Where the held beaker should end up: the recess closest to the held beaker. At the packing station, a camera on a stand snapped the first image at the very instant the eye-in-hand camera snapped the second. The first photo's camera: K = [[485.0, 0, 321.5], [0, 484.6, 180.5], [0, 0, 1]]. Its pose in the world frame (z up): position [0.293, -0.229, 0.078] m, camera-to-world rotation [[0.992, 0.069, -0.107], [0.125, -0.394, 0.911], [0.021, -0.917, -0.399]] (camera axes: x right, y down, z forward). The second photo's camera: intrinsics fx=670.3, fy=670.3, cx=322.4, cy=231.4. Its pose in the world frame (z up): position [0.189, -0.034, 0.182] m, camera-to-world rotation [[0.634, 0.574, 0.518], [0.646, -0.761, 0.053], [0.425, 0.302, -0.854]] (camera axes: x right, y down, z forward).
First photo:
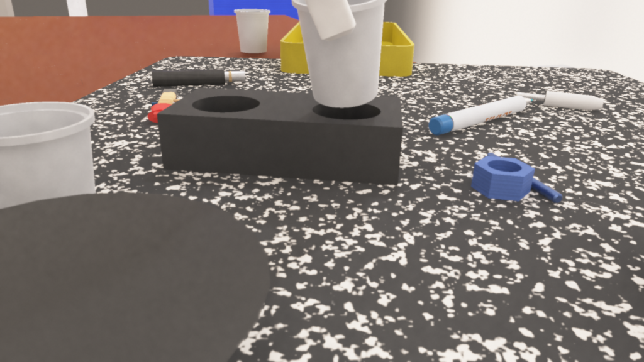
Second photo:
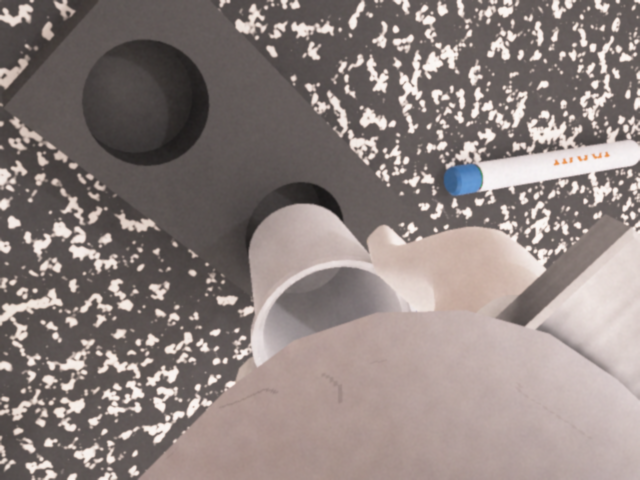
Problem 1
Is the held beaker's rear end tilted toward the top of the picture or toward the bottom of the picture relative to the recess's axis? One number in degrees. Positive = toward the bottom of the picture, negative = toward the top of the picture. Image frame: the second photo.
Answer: +6

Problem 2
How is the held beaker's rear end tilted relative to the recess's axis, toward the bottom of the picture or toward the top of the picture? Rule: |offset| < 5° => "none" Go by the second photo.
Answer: Down

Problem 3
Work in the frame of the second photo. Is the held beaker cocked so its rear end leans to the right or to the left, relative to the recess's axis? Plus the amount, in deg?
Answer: Left, 12°

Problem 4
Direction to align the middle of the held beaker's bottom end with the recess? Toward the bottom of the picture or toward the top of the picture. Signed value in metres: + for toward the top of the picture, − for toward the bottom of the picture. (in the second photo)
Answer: +0.002

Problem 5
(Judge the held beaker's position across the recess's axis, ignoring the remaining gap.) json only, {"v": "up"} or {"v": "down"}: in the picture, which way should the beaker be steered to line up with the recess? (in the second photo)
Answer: {"v": "up"}

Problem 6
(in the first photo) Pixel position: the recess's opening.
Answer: (346, 110)

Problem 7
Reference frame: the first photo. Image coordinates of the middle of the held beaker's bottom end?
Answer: (345, 92)

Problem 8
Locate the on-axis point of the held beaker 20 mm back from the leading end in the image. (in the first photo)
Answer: (342, 45)

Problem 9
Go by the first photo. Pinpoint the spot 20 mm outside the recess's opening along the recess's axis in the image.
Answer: (348, 61)

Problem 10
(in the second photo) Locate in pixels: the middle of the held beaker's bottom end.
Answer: (299, 250)

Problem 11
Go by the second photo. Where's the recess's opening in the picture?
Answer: (296, 233)

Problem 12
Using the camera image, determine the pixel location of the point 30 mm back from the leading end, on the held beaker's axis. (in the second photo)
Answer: (326, 311)

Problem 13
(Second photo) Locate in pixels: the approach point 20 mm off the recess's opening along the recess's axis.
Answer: (328, 258)

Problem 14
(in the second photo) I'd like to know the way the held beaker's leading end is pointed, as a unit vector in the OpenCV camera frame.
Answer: [-0.22, -0.42, 0.88]

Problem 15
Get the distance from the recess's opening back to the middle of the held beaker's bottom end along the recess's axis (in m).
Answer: 0.008 m

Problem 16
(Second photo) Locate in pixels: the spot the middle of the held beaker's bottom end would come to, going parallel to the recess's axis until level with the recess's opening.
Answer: (287, 240)

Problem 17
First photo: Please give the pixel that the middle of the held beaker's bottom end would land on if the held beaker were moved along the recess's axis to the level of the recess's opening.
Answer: (344, 111)

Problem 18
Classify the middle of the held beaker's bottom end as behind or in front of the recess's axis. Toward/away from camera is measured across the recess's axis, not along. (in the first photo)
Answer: In front

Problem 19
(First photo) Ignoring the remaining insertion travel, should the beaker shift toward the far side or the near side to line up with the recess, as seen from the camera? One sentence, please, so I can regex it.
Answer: It should shift toward the far side.
